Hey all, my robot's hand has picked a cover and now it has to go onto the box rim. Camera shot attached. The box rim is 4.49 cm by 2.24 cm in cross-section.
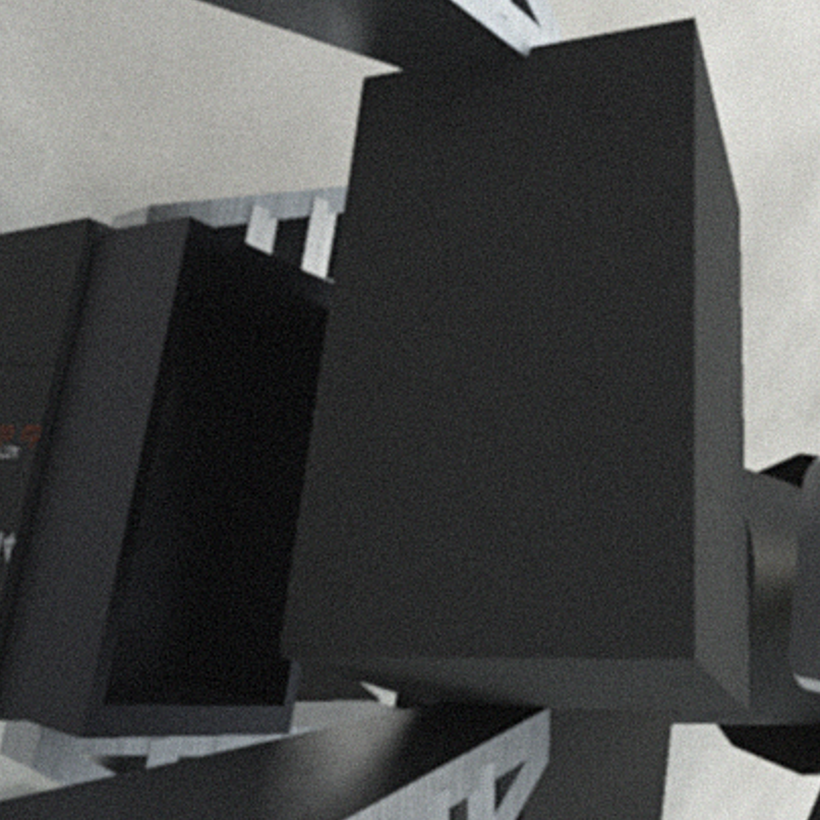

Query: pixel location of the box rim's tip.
[242, 488]
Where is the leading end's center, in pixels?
[397, 401]
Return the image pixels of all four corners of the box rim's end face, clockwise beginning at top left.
[190, 215], [365, 298], [289, 734], [80, 738]
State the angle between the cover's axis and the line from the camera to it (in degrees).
65
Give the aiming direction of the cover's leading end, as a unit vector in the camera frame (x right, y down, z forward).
[-0.95, 0.06, 0.30]
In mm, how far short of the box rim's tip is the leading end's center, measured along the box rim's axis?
14.7 mm
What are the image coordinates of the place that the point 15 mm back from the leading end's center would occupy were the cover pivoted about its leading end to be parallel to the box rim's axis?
[534, 400]
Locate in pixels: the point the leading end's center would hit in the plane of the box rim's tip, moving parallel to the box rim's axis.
[285, 401]
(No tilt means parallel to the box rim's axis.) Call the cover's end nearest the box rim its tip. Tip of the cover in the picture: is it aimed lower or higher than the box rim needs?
lower
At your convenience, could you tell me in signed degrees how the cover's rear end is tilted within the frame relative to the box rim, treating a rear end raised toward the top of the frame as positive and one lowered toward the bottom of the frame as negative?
+5°
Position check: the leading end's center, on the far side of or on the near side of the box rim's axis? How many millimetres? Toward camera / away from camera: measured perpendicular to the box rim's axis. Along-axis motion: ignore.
4.8 mm to the far side
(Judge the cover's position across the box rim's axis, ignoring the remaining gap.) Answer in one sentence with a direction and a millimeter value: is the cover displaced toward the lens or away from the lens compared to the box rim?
It is displaced 4.8 mm away from the lens.
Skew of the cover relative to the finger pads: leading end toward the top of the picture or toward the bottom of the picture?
Down
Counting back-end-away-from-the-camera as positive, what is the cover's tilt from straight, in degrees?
17 degrees
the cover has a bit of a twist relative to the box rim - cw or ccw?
cw
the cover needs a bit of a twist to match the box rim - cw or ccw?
ccw
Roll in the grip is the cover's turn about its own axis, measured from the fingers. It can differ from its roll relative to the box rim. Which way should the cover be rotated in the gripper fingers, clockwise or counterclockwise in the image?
Counterclockwise
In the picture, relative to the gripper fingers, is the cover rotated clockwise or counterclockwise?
It's rotated clockwise.
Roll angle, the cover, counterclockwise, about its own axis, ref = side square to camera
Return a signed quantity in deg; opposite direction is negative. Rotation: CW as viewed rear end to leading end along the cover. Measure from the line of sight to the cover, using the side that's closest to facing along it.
-25
